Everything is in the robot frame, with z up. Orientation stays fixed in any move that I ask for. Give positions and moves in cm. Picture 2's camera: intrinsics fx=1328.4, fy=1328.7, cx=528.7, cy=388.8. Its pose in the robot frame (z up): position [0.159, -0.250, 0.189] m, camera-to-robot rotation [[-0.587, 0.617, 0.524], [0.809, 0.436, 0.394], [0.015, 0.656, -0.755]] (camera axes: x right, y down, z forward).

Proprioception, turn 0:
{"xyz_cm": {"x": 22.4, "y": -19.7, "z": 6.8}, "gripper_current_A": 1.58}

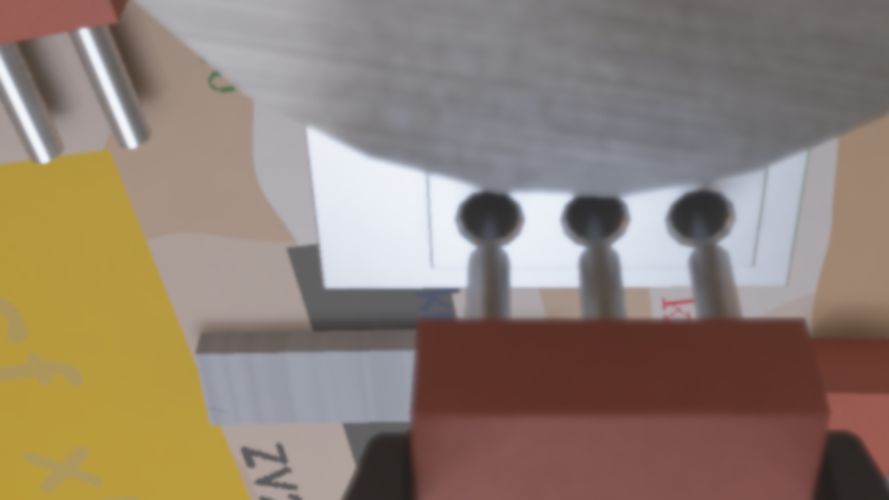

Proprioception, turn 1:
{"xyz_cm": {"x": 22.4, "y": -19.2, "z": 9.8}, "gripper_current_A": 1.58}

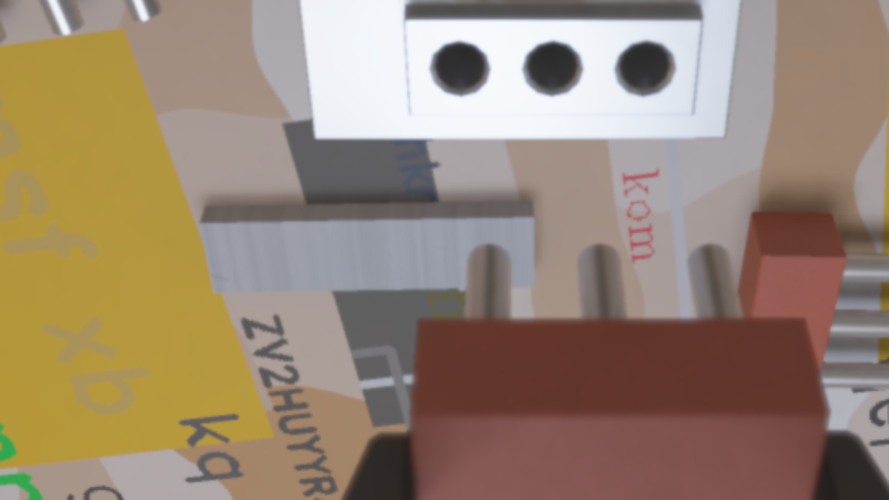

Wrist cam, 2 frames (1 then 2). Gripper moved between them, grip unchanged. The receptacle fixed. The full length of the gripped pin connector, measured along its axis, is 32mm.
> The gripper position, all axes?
{"x": 22.4, "y": -19.2, "z": 9.8}
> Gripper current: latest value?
1.58 A
